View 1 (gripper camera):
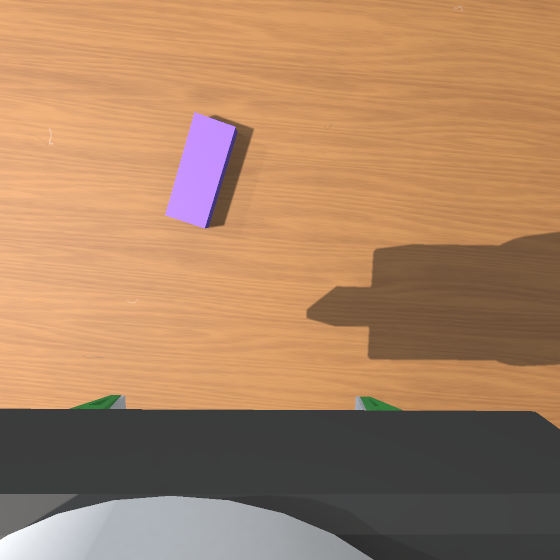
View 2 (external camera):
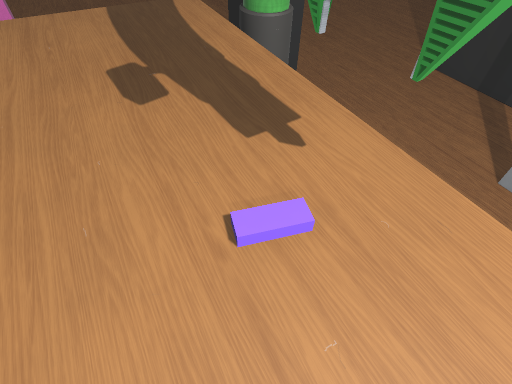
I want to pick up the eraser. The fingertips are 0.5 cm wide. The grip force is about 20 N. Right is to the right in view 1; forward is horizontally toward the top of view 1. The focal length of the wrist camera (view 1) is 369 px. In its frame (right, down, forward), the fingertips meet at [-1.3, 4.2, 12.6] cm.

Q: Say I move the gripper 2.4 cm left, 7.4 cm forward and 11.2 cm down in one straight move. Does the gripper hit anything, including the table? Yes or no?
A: Yes
